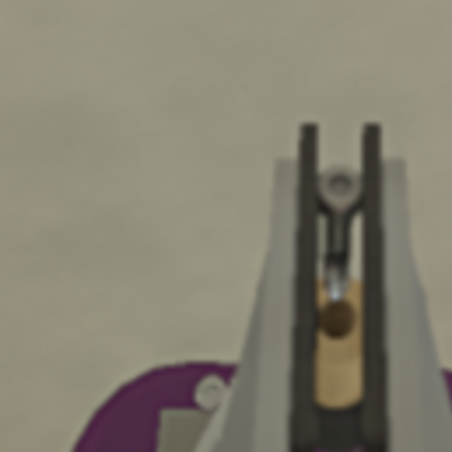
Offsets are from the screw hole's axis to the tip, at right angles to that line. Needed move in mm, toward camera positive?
-1 mm
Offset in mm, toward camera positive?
1 mm
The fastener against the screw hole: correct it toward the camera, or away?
away
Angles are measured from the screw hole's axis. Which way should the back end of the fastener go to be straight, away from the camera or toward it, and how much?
Toward the camera, 4 degrees.
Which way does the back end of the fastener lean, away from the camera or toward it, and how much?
Away from the camera, 4 degrees.
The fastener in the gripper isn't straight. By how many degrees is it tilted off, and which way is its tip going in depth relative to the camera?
4°, tip toward the camera
